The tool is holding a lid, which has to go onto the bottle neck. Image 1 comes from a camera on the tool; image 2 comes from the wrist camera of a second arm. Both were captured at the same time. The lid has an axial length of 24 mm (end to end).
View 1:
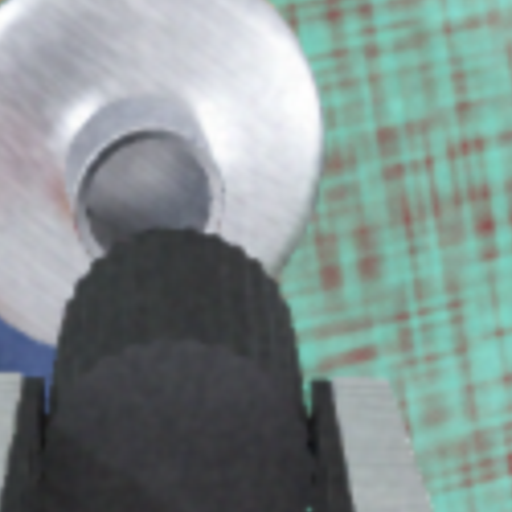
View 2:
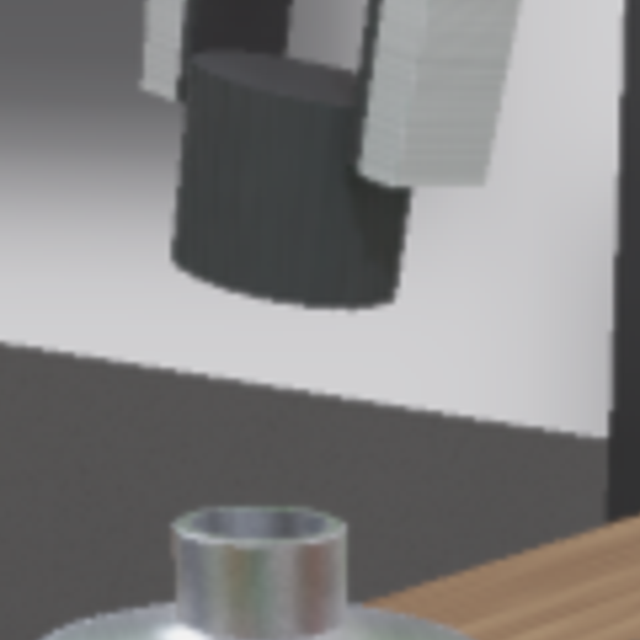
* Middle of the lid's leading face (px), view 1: [177, 345]
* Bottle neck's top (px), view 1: [149, 204]
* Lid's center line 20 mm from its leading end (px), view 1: [176, 449]
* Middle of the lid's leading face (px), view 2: [284, 276]
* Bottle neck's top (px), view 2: [260, 523]
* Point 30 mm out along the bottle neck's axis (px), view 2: [256, 289]
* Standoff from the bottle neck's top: 0.0314 m
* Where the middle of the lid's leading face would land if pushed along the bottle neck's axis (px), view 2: [288, 521]
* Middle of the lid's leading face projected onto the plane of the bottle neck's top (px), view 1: [140, 230]

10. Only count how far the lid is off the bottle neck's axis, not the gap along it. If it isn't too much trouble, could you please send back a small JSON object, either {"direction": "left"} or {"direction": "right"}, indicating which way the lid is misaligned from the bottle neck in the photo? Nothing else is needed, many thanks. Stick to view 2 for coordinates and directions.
{"direction": "right"}

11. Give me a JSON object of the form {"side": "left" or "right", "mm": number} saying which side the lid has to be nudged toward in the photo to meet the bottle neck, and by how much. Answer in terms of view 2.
{"side": "left", "mm": 3.6}

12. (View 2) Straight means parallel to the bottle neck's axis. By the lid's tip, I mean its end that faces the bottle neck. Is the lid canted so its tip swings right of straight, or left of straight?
Left

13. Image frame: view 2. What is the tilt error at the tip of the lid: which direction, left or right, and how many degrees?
Left, 8°

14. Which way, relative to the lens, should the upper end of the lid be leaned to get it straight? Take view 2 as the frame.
Away from the lens

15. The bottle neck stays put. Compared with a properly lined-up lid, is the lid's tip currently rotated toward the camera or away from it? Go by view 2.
The tip is rotated 6° away from the camera.

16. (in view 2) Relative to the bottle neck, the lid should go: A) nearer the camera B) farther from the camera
A

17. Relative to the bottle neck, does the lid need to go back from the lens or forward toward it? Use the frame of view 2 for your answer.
Forward toward the lens, 1.5 mm.
